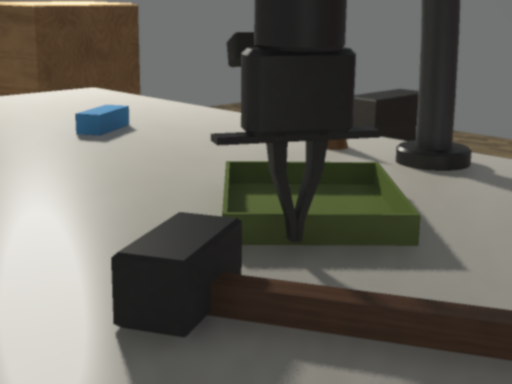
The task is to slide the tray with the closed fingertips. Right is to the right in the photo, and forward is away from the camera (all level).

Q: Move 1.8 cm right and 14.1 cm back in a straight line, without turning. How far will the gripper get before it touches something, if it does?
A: About 11.4 cm
